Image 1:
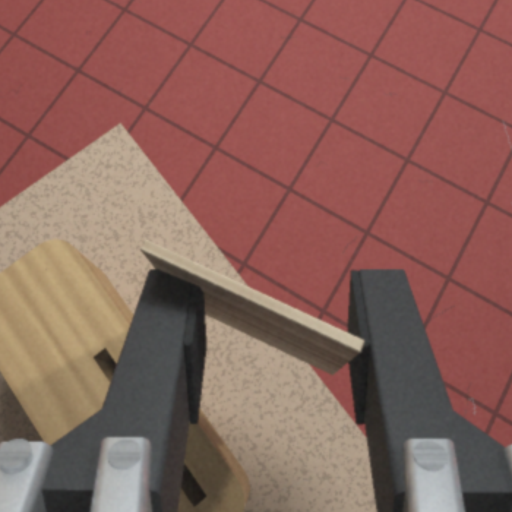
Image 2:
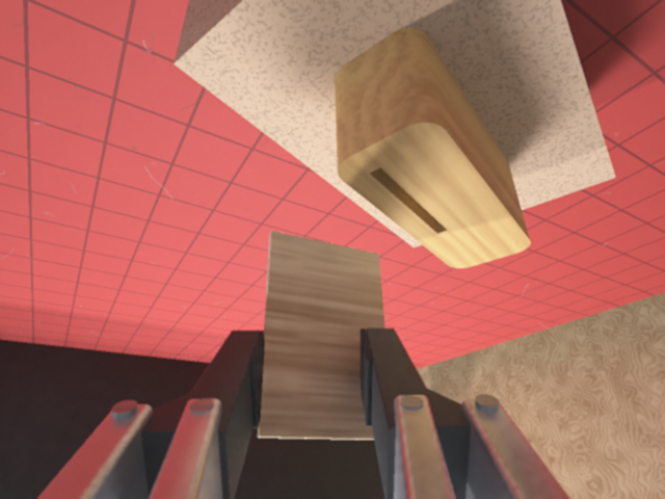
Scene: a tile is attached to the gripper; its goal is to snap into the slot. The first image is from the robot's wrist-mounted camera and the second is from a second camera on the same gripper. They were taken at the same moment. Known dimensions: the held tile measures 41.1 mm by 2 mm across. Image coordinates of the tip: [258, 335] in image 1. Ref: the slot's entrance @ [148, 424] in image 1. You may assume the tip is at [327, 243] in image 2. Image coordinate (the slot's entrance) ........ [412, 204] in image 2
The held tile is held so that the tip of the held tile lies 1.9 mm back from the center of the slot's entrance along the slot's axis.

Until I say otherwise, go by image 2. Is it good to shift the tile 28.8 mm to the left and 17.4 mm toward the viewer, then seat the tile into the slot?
Not yet. That move goes the wrong way. Twist the tile 27° clockwise, as seen from its rear end. Move the tile 28.8 mm to the right and 17.4 mm toward the viewer. Then push it straight in.

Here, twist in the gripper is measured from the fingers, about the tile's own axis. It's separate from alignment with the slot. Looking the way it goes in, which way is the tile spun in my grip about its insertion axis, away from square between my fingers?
Clockwise

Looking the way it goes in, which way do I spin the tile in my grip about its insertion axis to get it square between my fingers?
Counterclockwise
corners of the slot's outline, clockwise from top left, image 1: [92, 357], [105, 347], [207, 496], [194, 507]
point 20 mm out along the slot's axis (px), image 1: [132, 424]
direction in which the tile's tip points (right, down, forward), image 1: [0.02, 0.37, 0.93]
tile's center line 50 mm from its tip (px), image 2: [329, 392]
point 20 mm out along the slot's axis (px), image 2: [420, 262]
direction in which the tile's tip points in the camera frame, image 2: [-0.02, -0.88, 0.48]
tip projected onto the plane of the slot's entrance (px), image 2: [326, 238]
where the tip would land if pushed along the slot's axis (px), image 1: [258, 336]
